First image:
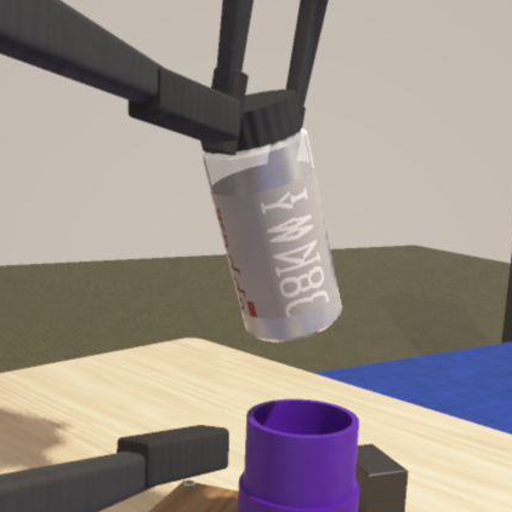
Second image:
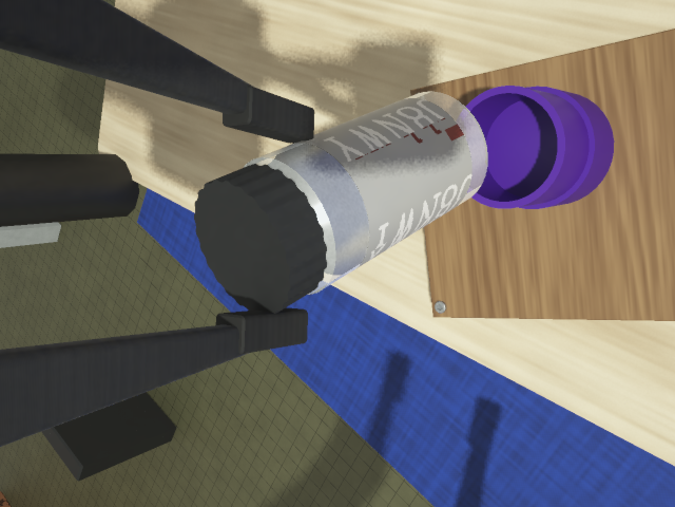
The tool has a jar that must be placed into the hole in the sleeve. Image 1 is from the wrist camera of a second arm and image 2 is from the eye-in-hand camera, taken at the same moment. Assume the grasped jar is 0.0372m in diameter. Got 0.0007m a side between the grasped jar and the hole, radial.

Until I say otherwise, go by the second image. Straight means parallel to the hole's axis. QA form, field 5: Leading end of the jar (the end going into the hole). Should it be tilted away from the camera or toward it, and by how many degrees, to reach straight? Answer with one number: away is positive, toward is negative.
8°

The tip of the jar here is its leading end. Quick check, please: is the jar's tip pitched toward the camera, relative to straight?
Yes

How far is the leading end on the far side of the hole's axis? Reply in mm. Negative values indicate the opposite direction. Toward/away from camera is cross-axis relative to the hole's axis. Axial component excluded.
6

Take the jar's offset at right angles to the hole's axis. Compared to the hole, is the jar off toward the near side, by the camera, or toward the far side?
Toward the far side, 6 mm.

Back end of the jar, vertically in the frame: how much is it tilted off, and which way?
17°, down

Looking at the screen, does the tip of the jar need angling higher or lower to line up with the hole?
Lower
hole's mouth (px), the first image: [302, 417]
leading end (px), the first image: [294, 320]
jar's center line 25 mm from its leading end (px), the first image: [280, 260]
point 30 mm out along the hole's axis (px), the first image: [307, 342]
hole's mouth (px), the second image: [504, 148]
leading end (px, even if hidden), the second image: [440, 148]
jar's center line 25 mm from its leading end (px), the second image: [391, 173]
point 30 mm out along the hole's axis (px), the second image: [467, 147]
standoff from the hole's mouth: 38 mm
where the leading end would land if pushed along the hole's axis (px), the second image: [489, 149]
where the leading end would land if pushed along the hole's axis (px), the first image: [289, 414]

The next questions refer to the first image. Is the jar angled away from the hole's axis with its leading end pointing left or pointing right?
right
